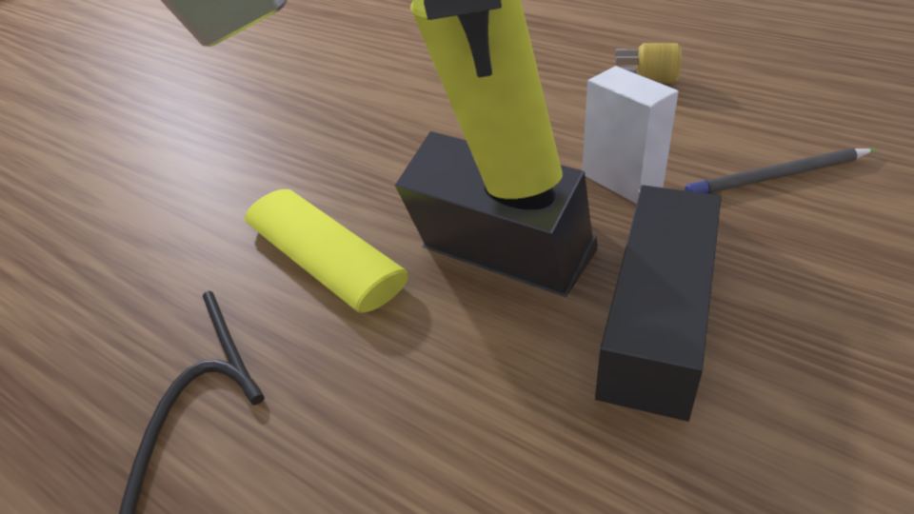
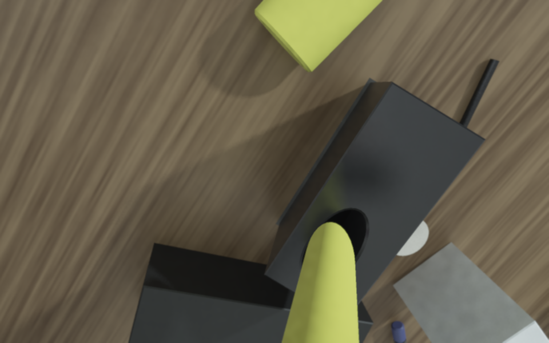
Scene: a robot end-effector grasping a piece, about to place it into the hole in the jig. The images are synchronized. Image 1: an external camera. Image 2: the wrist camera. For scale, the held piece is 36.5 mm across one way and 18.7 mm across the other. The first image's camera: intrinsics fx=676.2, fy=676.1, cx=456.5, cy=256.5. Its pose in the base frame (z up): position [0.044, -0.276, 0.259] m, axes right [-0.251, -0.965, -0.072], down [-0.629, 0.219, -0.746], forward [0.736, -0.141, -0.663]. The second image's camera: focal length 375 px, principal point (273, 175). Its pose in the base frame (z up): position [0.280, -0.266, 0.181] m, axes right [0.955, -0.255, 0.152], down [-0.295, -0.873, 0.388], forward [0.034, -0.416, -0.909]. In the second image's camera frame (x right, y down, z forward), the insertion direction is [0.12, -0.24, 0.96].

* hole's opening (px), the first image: (518, 190)
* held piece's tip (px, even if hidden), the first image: (524, 182)
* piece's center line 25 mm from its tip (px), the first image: (514, 151)
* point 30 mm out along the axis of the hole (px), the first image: (508, 151)
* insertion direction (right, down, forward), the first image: [0.23, 0.52, 0.82]
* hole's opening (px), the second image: (333, 249)
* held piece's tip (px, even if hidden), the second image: (329, 267)
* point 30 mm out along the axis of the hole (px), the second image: (335, 290)
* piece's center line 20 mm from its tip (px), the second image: (326, 294)
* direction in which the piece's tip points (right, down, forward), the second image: [0.19, -0.20, 0.96]
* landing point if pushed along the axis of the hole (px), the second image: (329, 258)
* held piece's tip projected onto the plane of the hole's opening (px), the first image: (526, 191)

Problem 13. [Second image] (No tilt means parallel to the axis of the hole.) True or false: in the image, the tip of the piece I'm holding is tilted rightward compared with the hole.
True

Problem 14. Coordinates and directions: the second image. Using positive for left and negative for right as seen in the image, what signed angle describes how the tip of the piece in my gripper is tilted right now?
-4°

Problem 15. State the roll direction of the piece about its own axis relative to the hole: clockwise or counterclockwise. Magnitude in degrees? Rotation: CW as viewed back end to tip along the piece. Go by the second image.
30° counterclockwise

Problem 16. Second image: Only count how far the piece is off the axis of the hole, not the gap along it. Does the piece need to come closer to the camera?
Yes.

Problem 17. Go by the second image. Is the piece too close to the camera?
No.

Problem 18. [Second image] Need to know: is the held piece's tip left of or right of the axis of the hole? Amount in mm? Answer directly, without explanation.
1.8 mm left

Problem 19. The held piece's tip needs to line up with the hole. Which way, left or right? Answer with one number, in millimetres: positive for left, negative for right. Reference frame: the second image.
-1.8

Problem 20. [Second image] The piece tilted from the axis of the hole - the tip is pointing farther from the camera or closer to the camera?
farther

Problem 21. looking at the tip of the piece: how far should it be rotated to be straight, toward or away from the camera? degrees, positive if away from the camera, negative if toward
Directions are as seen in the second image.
-3°

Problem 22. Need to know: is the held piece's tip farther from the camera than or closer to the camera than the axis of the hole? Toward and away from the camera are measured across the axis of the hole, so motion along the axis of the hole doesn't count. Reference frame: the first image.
closer

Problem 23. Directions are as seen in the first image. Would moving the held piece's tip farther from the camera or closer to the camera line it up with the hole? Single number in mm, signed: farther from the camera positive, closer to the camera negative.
+1.9
